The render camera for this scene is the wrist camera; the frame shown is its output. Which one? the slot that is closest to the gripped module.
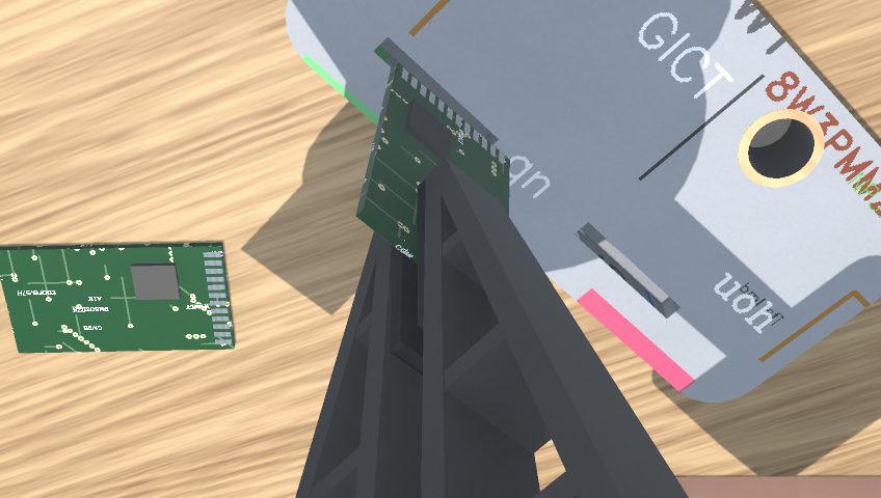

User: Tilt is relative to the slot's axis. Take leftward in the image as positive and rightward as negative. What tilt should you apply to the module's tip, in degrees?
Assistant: 4.8°
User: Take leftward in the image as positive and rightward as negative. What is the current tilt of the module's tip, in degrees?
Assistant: -4.8°
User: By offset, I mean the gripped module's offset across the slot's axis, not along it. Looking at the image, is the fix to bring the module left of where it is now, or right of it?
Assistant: The fix is to bring it left.
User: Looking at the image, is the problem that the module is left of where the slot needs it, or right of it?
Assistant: It's right of it.
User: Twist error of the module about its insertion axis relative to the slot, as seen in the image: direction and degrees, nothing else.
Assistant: counterclockwise 2.0°
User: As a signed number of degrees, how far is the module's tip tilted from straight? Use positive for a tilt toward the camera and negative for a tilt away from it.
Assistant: +3.0°
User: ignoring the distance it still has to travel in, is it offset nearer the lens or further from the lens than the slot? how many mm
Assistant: nearer the lens, 1.9 mm
